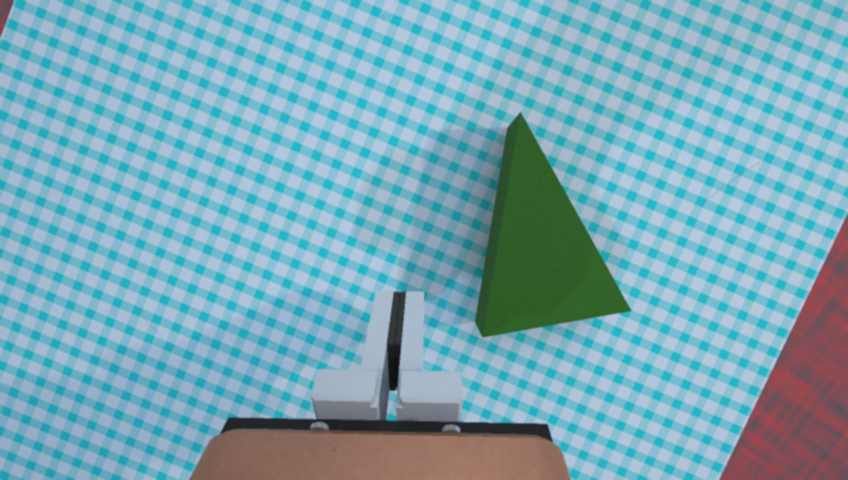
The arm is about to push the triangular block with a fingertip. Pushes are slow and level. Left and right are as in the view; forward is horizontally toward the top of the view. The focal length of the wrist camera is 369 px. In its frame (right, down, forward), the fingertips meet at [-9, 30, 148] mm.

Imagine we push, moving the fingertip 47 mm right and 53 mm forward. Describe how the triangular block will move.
It slides, and turns clockwise by about 15° (seen from above).
